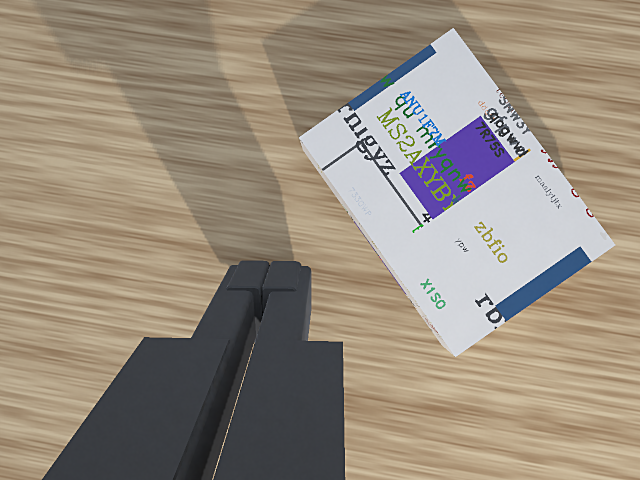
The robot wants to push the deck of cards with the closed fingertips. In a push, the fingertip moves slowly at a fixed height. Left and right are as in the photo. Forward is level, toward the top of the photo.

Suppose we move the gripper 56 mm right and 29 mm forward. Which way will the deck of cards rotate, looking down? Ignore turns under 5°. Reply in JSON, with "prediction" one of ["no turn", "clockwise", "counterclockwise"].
{"prediction": "no turn"}

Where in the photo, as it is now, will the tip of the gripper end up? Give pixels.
[420, 210]

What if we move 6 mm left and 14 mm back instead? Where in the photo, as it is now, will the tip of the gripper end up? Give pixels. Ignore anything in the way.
[255, 324]

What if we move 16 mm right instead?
[315, 286]
